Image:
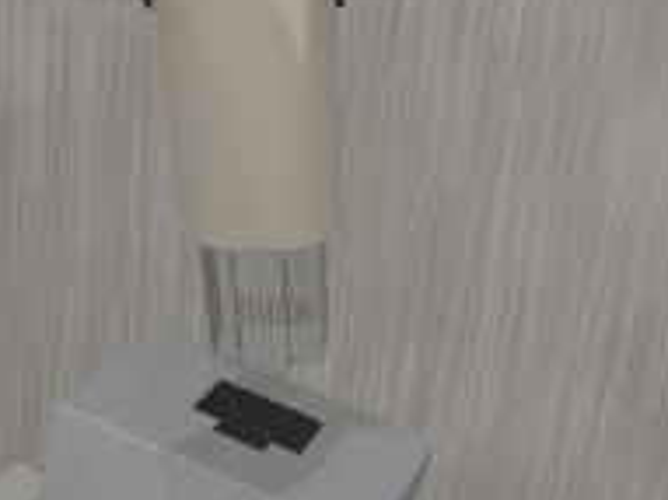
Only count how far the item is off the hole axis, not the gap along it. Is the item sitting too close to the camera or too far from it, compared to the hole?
Too far
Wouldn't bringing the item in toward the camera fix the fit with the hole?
Yes
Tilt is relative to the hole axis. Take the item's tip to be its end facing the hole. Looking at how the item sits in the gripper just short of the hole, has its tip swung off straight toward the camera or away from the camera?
Its tip has swung 6° away from the camera.
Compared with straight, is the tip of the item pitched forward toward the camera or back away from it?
The tip is pitched back away from the camera.
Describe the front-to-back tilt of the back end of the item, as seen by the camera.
Leaning toward the camera
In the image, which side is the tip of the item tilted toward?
Right
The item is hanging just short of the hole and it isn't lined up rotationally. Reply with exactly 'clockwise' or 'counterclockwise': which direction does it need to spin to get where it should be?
clockwise
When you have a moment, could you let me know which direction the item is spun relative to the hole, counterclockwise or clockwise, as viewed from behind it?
Counterclockwise
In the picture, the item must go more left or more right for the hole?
More right
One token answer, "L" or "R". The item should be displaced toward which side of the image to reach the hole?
R
